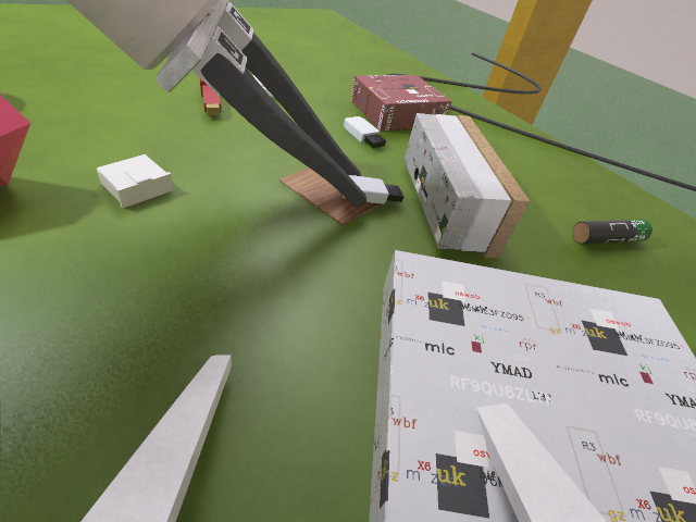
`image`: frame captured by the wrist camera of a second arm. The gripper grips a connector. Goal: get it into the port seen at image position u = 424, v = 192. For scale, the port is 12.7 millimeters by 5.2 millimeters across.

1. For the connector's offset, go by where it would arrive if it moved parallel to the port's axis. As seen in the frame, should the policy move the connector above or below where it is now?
Above
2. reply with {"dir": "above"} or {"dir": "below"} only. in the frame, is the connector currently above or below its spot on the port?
{"dir": "below"}
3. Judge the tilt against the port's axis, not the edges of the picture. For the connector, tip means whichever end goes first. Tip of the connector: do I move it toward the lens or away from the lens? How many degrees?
Toward the lens, 11°
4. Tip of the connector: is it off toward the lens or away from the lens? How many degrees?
Away from the lens, 11°
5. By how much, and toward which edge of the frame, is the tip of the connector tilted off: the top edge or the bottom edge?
3° toward the bottom edge
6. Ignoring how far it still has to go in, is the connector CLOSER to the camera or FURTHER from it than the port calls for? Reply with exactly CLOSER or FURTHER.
FURTHER
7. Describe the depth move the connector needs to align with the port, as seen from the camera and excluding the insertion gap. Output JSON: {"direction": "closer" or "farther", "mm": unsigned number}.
{"direction": "closer", "mm": 8.8}
